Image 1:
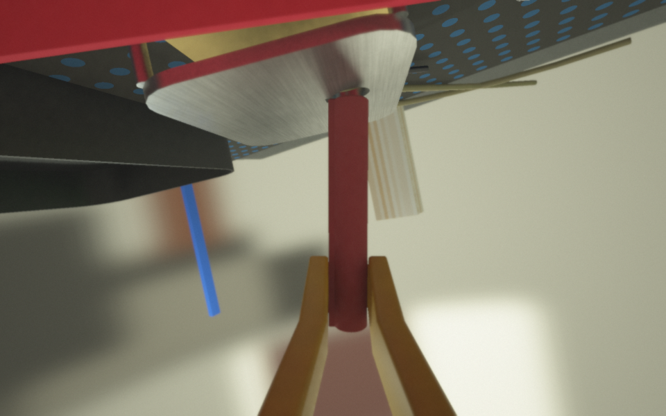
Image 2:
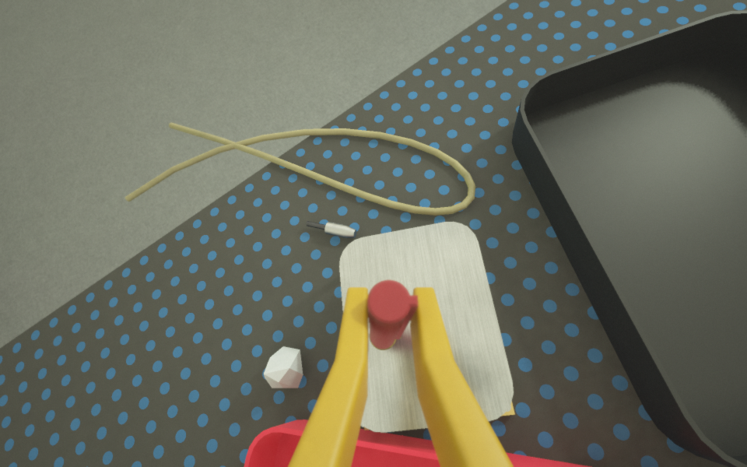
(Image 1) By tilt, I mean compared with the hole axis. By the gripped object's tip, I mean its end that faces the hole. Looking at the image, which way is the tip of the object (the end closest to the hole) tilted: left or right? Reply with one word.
right
